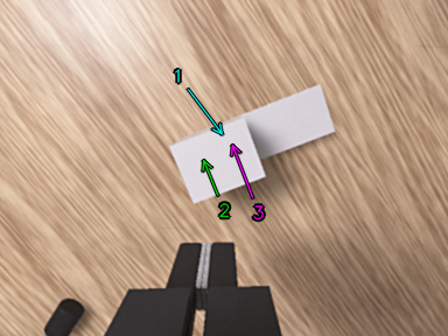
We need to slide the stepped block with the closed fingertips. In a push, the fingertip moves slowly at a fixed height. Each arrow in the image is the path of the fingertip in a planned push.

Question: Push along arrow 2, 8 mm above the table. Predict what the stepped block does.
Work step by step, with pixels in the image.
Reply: The push goes from (218, 195) to (203, 160).
In the image, it goes mostly up.
The center of mass is at (232, 147).
The push's line passes left of the center of mass.
Pushing up, left of the center of mass, turns it clockwise.
Answer: It slides, and turns clockwise by about 20° (seen from above).
